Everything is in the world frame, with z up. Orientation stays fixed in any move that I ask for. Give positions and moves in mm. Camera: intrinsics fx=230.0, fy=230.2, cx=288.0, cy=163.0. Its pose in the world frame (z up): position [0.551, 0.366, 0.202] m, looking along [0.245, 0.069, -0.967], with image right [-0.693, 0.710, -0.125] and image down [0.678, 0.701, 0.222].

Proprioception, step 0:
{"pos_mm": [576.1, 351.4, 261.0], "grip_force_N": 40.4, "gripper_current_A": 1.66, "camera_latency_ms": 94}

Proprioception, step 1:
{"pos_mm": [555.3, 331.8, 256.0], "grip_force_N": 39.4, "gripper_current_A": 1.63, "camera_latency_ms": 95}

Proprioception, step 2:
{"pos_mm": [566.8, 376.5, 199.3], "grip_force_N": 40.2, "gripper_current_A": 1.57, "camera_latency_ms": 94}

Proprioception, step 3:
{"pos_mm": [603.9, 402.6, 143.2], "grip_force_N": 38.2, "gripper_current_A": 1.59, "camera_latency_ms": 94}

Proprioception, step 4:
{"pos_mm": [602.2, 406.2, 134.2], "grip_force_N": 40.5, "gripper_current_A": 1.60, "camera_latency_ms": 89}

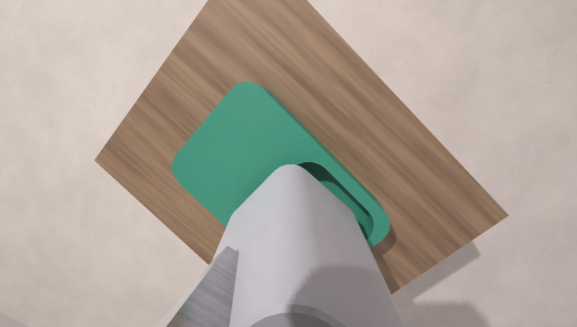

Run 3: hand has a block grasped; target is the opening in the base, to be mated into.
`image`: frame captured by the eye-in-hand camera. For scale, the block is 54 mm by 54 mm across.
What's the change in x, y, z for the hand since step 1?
[46.9, 74.4, -121.8]
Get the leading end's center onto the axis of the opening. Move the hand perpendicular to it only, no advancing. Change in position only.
[-4.0, 8.3, 0.0]
